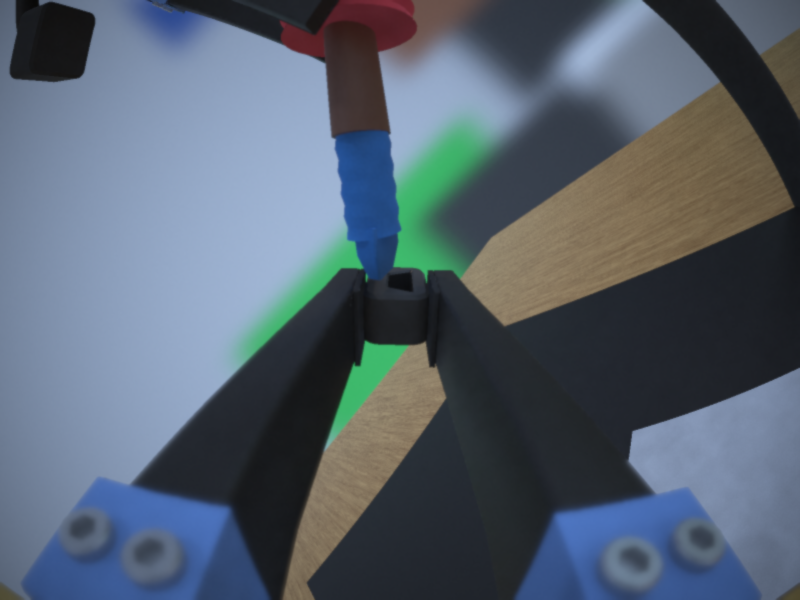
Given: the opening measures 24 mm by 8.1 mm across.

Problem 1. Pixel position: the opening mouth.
[400, 279]
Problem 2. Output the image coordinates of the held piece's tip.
[380, 273]
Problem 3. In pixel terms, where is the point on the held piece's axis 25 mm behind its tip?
[369, 191]
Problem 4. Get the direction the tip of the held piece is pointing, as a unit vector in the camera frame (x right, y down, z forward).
[0.11, 0.94, 0.32]
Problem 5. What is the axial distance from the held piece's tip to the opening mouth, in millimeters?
4.8
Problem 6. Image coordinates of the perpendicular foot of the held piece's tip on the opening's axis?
[400, 265]
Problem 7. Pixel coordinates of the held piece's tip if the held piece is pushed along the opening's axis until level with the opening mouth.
[380, 288]
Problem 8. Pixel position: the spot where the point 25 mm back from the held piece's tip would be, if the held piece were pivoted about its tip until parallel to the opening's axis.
[381, 191]
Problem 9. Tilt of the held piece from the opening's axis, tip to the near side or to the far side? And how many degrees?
1° to the near side
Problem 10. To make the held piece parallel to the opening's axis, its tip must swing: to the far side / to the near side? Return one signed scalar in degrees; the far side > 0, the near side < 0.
1
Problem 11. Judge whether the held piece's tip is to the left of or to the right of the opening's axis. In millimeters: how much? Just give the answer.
6.5 mm left
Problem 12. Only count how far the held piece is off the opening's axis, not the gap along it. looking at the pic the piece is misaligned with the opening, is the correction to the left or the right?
to the right
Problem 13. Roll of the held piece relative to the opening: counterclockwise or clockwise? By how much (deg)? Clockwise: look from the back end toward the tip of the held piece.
14° clockwise
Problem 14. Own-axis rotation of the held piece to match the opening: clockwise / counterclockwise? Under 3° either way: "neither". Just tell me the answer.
Counterclockwise
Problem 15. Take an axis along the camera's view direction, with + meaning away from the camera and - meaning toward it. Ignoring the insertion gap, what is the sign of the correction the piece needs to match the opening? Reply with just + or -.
+
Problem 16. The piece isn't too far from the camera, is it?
No, it isn't.
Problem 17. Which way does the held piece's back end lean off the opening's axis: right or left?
Left
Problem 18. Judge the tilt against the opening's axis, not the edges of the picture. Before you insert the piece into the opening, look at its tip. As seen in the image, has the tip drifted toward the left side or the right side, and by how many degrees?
The right side, 8 degrees
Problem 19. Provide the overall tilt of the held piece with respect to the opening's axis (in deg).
8
